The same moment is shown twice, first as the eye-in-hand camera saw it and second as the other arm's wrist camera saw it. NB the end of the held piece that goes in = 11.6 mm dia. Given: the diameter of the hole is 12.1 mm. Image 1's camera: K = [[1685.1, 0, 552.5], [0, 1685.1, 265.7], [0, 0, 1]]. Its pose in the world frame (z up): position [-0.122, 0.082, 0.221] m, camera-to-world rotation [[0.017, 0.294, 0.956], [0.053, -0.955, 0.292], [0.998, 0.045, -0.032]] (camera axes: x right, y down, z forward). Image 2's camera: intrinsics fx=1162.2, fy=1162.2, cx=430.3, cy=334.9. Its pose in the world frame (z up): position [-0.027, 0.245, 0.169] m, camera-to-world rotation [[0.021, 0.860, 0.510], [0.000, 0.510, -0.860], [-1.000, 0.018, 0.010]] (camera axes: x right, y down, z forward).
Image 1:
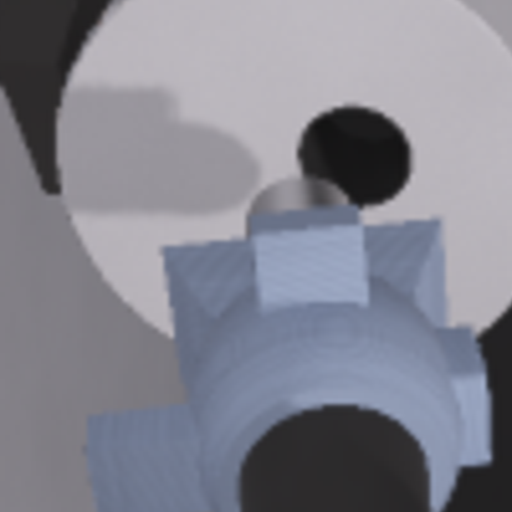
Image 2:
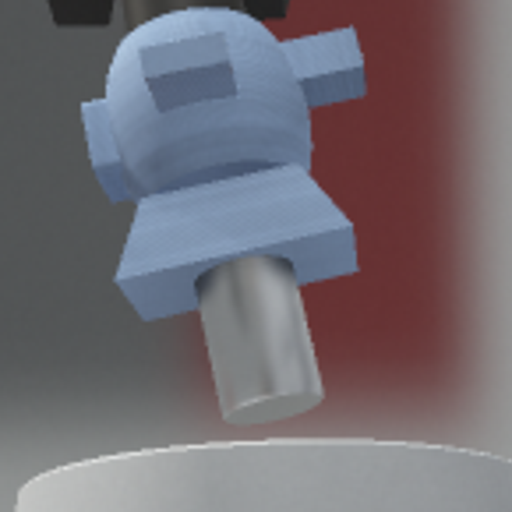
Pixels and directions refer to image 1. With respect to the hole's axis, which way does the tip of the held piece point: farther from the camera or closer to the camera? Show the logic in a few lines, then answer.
Tip at (300, 222)
30 mm back along its center line: (320, 376)
If it were straight, that would be at (254, 386)
The difference has a component of 21.0 px closer to the camera
At about 8.99 px/mm, that's 21.0 / 8.99 = 2.3 mm
Its rear end leans asin(2.3 / 30) = 4° that way, so its tip points farther from the camera
=> Farther
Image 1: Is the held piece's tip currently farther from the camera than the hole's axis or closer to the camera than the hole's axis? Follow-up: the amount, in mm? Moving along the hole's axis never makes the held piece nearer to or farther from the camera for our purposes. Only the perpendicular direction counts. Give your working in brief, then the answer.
Image 1: tip at (300, 222), hole at (355, 158)
Image 2: tip at (274, 409), hole at (226, 491)
Let g be the gap along the axis, d the offset away from image 1's camera, and s the offset to the right in image 1
s ≈ -3.9 mm
In image 1 it looks 8.0 mm out along the axis: 0.47 g + 0.88 d + 0.02 s = 8.0
In image 2 it looks 9.0 mm out along the axis: 0.98 g - 0.16 d - 0.08 s = 9.0
Solving: g = 9.5 mm, d = 4.1 mm
=> Farther, 4.1 mm
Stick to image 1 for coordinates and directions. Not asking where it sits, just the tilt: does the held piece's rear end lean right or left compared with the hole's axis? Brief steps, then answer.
Tip at (300, 222)
30 mm back along its center line: (320, 376)
If it were straight, that would be at (254, 386)
The difference has a component of 61.5 px right
At about 11.15 px/mm, that's 61.5 / 11.15 = 5.5 mm
Its rear end leans asin(5.5 / 30) = 11° that way, so its tip points left
=> Right
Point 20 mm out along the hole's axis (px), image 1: (332, 250)
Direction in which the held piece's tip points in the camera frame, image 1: [-0.19, -0.49, 0.85]
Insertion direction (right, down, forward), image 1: [0.01, -0.51, 0.86]
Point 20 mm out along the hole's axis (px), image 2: (226, 315)
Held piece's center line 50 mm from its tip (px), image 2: (187, 27)
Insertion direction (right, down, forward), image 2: [0.05, 0.95, -0.30]
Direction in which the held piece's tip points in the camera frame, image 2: [0.25, 0.93, -0.27]
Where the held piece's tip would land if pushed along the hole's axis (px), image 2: (275, 493)
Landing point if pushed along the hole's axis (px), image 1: (312, 180)
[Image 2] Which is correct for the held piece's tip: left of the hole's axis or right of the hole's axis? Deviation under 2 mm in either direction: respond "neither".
Right
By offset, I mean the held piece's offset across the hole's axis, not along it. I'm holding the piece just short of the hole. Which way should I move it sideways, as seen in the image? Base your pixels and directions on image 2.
Left.
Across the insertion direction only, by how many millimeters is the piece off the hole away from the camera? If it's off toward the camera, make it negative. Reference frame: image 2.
+2.1 mm
